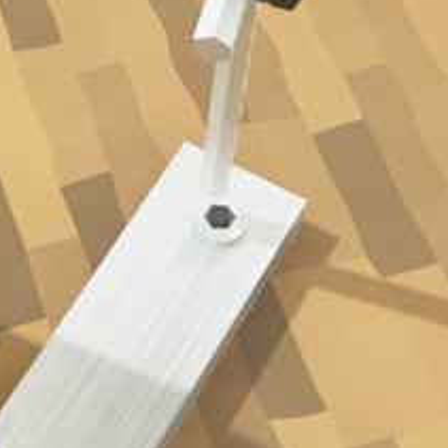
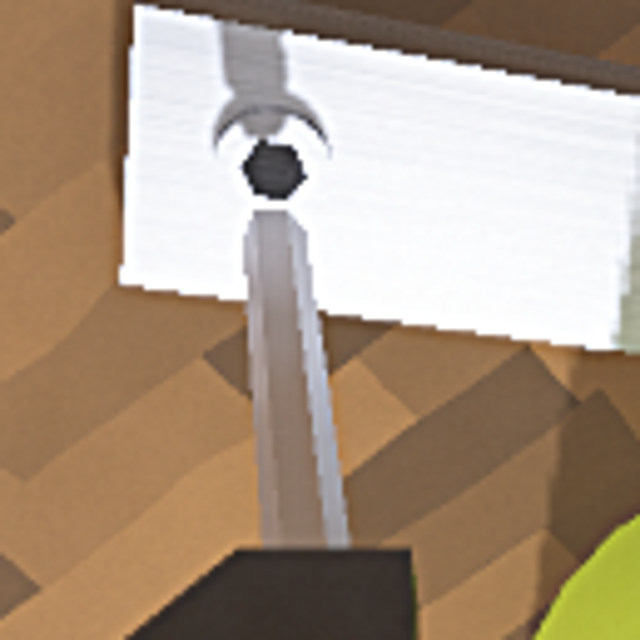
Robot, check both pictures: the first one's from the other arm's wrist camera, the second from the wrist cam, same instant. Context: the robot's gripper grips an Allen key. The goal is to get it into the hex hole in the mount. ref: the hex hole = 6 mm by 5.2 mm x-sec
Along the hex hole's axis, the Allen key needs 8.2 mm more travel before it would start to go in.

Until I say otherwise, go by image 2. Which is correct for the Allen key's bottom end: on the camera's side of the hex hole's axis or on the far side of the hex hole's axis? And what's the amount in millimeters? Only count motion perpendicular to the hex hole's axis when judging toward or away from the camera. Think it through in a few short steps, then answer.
Image 2: tip at [274, 233], hex hole at [273, 171]
Image 1: tip at [213, 186], hex hole at [220, 216]
Let g be the gap along the axis, d the offset away from image 2's camera, and s the offset to the right in image 2
s ≈ -0.1 mm
In image 2 it looks 5.0 mm out along the axis: 0.38 g + 0.92 d = 5.0
In image 1 it looks 4.9 mm out along the axis: 0.55 g + 0.18 d - 0.82 s = 4.9
Solving: g = 8.1 mm, d = 2.1 mm
Answer: 2.1 mm to the far side

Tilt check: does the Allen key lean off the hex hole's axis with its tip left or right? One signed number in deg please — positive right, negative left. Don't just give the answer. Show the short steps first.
Tip at [274, 233]
30 mm back along its center line: [292, 415]
If it were straight, that would be at [280, 417]
The difference has a component of 12.5 px right
At about 14.37 px/mm, that's 12.5 / 14.37 = 0.9 mm
Its back end leans asin(0.9 / 30) = 2° that way, so its tip points left
Answer: -2

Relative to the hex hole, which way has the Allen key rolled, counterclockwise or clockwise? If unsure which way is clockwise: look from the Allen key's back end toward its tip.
counterclockwise
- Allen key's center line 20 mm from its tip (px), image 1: [223, 121]
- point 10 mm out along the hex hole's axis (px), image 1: [225, 185]
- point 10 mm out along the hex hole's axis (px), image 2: [275, 220]
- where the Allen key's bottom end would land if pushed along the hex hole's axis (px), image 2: [273, 193]
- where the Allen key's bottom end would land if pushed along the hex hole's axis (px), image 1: [209, 212]
